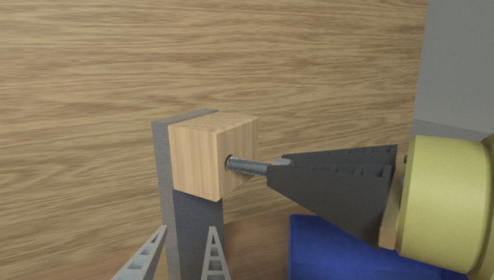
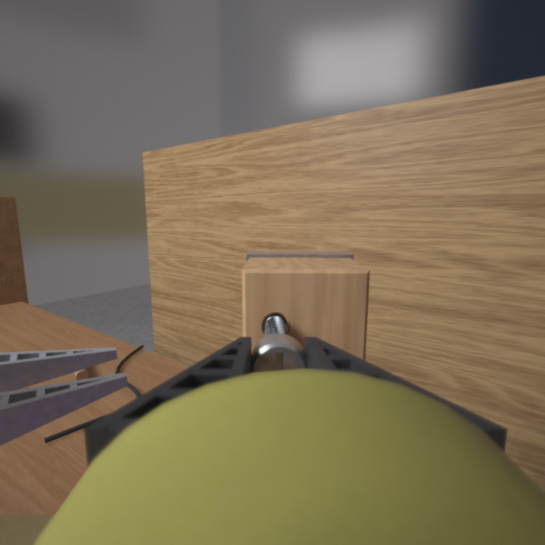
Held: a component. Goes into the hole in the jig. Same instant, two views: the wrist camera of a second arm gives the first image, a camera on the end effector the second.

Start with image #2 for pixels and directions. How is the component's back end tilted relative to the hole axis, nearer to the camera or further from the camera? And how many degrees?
0°
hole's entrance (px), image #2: [275, 326]
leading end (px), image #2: [275, 325]
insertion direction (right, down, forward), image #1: [-0.84, -0.13, 0.53]
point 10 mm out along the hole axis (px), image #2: [275, 334]
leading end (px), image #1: [230, 163]
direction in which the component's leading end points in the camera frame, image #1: [-0.86, -0.12, 0.50]

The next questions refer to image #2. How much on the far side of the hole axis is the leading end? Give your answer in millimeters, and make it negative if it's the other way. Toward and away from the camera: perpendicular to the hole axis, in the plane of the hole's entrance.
0
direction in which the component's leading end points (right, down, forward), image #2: [0.00, -0.16, 0.99]
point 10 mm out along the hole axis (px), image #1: [241, 166]

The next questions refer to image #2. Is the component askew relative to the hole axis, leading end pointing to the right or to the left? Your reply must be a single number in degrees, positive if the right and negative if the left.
-2

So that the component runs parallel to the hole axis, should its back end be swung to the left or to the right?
left
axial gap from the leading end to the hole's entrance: 0 mm
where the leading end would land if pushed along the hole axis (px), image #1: [229, 163]
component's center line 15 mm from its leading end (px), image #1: [248, 166]
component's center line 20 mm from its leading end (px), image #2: [276, 341]
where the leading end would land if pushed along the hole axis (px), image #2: [275, 325]
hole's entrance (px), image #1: [230, 163]
